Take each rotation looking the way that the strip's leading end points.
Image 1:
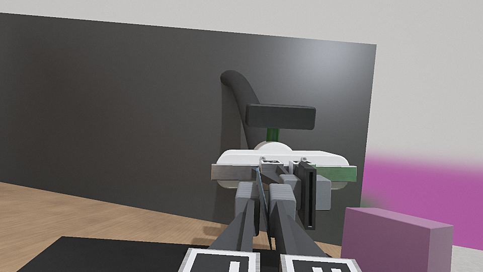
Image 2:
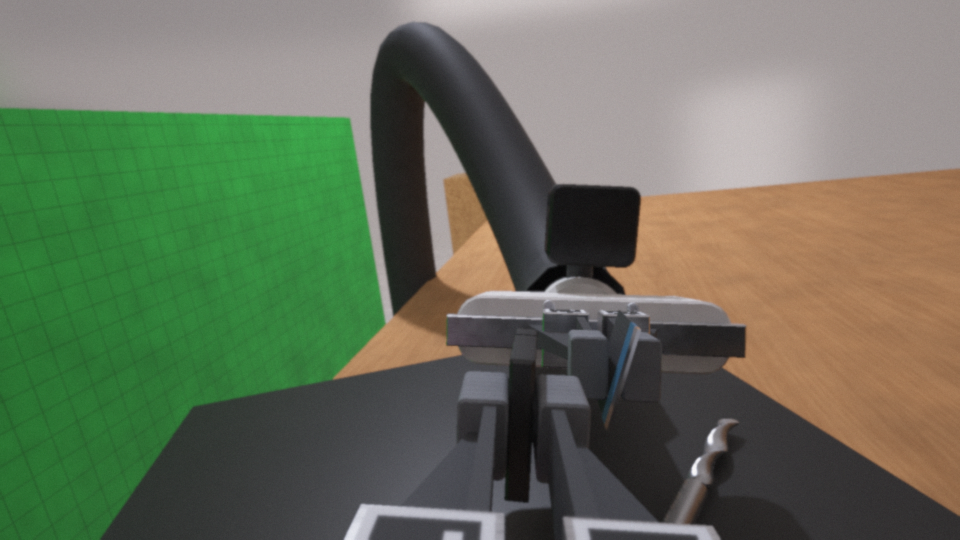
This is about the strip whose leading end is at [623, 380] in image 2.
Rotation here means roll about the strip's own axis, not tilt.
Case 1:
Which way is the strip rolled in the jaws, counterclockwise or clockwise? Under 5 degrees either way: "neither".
Counterclockwise

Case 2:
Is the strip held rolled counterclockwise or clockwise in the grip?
Counterclockwise

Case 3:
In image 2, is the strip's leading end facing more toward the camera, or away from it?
Toward

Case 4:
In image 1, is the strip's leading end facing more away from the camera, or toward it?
Away
